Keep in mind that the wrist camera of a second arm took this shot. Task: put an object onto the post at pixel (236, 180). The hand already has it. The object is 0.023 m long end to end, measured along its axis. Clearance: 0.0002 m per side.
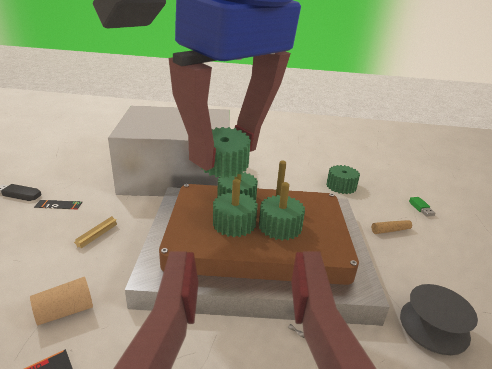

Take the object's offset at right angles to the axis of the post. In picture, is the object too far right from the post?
No

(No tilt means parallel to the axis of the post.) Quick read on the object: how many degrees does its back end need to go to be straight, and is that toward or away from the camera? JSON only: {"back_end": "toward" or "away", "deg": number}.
{"back_end": "away", "deg": 8}

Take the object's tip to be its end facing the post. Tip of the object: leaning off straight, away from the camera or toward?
Away

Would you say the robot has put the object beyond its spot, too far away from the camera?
No

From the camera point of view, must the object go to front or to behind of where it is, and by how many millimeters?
To behind, 11 mm
